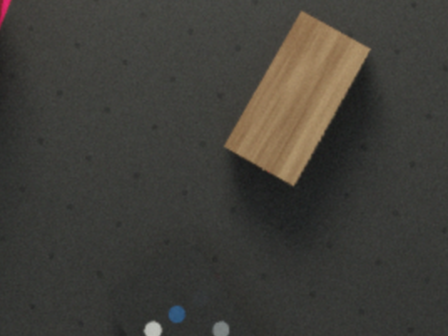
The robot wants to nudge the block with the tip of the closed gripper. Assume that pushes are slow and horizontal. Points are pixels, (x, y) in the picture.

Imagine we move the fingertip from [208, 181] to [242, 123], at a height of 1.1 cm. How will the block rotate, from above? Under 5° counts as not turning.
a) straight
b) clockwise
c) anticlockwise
b
